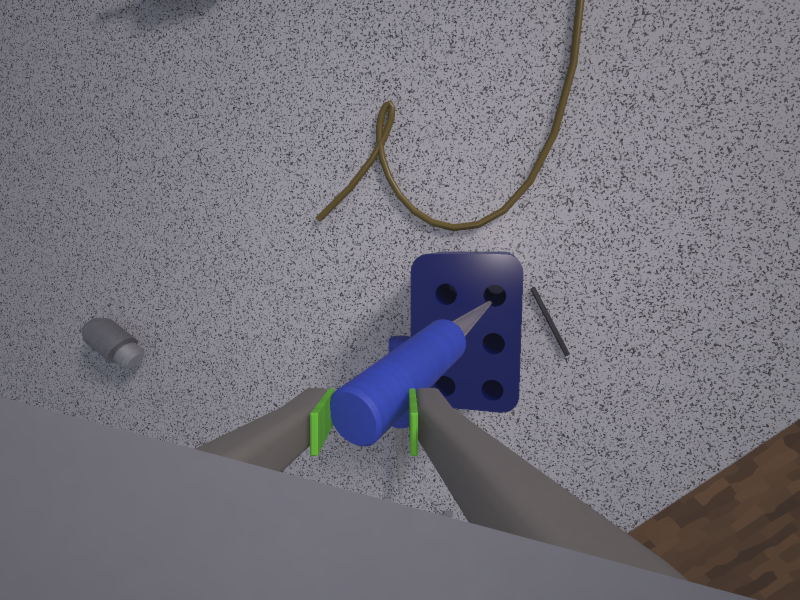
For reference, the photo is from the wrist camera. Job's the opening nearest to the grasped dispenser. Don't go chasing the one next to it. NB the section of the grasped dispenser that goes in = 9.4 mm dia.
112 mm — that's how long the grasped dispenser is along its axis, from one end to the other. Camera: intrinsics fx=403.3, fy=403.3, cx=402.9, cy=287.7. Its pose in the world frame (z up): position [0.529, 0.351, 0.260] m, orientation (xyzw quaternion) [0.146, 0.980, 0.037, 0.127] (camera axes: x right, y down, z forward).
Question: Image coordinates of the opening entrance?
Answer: (494,295)
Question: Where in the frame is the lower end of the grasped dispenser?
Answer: (489,302)
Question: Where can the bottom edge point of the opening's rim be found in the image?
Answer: (494,306)
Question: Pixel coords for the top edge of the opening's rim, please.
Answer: (495,284)
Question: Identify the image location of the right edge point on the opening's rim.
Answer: (506,296)
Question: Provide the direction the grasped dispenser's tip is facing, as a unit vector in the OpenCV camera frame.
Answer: [0.48, -0.22, 0.85]
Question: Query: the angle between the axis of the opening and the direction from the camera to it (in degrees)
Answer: 7 degrees
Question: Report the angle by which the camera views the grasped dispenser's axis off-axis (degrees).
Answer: 23 degrees
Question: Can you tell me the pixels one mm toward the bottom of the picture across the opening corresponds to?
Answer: 2.0
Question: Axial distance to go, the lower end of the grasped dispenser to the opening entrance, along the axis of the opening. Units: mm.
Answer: Hard to tell from nearly end-on: about 0 to 20 mm. A look from the side would help.
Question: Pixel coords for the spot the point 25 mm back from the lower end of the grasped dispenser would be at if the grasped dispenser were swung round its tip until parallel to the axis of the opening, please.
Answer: (487,311)
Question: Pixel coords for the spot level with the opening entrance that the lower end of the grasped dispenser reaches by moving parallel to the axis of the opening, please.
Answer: (490,300)
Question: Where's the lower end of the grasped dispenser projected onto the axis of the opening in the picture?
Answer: (494,298)
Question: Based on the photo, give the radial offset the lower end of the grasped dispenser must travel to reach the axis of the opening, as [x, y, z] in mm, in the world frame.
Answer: [-2.8, -1.6, 0.0]
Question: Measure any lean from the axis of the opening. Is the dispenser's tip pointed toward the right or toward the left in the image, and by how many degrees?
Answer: Toward the right, 15°
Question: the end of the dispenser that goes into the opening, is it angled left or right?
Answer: right
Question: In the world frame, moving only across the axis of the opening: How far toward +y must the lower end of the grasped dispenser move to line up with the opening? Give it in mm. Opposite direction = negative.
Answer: -2
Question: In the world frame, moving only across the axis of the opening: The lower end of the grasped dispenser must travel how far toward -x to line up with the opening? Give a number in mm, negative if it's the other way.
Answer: +3
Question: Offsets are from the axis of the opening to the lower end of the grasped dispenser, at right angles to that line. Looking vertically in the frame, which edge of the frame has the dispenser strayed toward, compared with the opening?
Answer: The bottom edge
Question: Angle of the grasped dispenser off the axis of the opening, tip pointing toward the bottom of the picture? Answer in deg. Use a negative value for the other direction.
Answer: -7
